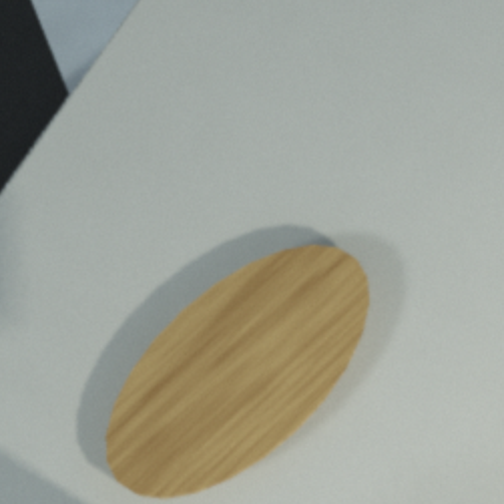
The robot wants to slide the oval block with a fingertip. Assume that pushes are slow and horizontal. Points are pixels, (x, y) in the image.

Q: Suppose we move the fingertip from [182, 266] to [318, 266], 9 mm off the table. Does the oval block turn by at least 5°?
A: Yes.
